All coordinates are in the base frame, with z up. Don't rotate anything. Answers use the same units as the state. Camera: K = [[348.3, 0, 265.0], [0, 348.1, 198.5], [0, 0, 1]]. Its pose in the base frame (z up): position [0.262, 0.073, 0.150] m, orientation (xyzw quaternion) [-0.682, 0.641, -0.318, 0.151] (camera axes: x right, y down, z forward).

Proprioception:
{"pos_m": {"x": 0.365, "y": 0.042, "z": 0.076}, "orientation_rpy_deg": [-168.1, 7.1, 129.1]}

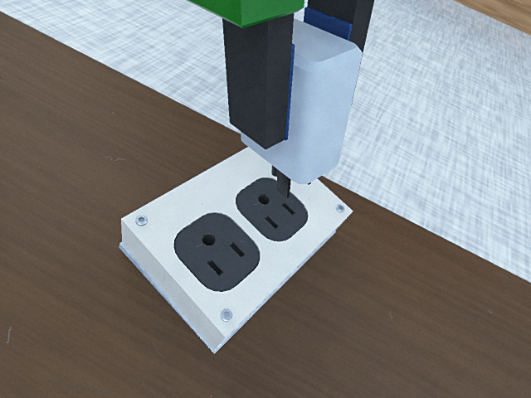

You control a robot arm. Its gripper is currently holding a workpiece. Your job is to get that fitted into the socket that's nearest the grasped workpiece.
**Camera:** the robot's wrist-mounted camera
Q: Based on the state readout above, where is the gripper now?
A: {"x": 0.365, "y": 0.042, "z": 0.076}
